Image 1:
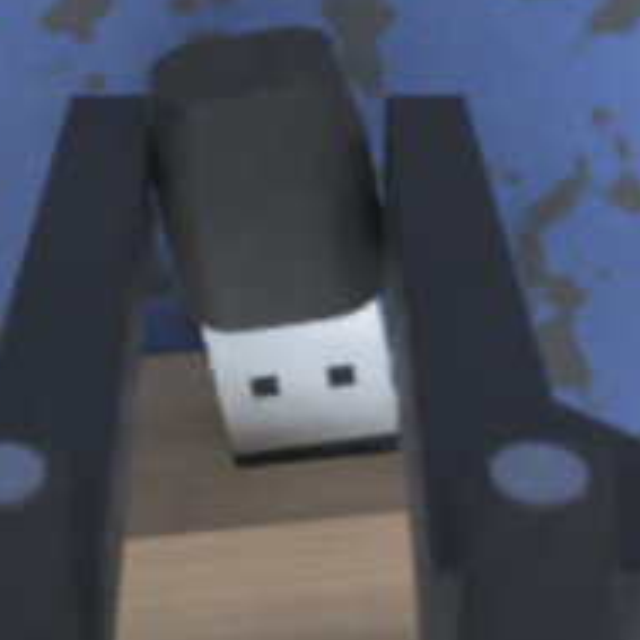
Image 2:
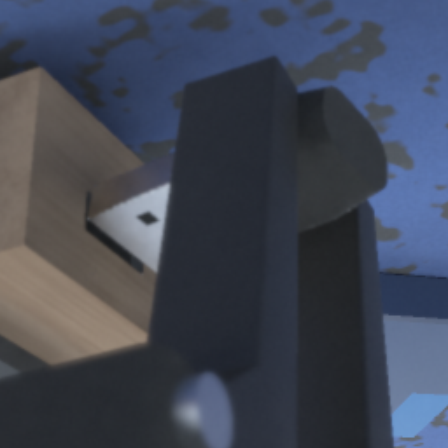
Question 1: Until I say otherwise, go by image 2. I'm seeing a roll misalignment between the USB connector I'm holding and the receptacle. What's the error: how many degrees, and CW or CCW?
9° CW
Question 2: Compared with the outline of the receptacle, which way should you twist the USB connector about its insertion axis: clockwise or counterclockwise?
Twist it counterclockwise.
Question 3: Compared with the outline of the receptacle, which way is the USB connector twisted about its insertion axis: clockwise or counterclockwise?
It's twisted clockwise.
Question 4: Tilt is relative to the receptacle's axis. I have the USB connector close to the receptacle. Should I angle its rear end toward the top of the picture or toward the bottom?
Bottom
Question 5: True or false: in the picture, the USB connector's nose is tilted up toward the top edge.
False
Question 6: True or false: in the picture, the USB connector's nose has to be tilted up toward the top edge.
True
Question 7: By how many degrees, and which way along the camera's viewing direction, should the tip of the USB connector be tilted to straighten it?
9° toward the camera
